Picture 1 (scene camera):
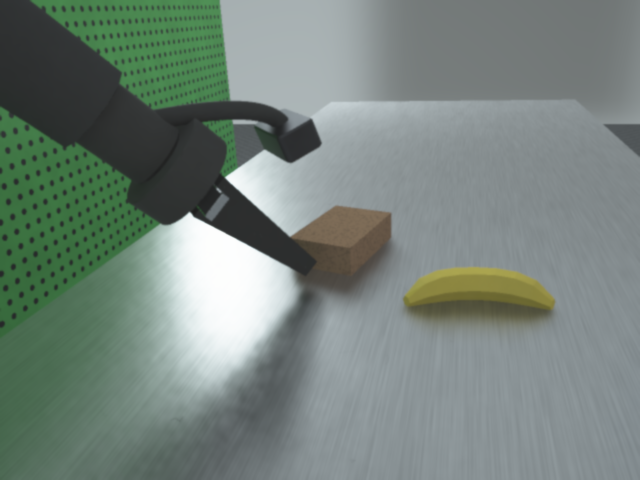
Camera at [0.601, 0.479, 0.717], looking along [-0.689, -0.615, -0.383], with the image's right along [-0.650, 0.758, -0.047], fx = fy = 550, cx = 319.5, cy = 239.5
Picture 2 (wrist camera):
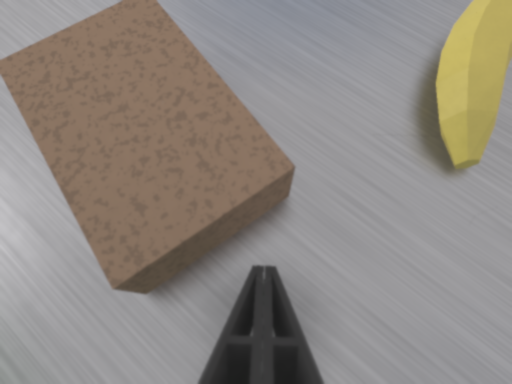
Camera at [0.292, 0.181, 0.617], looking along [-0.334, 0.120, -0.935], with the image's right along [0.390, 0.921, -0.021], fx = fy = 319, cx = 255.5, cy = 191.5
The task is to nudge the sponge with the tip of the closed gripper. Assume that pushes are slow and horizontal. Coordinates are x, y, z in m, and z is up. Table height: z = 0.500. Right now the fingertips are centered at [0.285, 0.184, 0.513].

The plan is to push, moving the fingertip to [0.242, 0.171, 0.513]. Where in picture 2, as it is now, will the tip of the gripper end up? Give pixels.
[180, 185]

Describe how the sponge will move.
It slides along with almost no turn.
